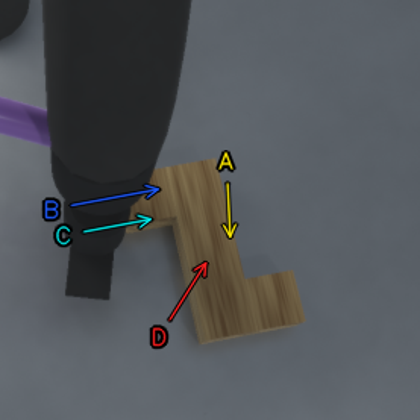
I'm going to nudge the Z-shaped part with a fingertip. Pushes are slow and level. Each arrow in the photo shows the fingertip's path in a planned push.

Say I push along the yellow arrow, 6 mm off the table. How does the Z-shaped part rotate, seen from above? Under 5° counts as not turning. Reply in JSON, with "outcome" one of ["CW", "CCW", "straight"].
{"outcome": "straight"}
